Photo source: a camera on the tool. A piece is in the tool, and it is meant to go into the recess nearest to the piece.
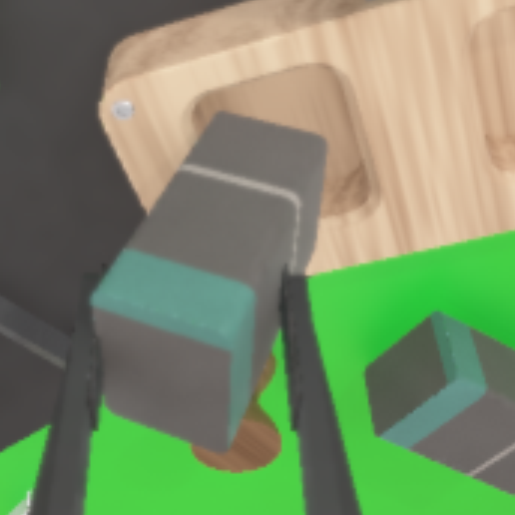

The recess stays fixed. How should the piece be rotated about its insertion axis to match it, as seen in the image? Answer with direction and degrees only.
counterclockwise 19.1 degrees

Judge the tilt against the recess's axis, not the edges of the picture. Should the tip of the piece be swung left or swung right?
It should be swung left.

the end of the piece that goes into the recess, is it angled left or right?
right

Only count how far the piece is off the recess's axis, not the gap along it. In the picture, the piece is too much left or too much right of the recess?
Too much left

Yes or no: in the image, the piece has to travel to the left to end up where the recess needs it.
No

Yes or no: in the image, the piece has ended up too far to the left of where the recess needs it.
Yes
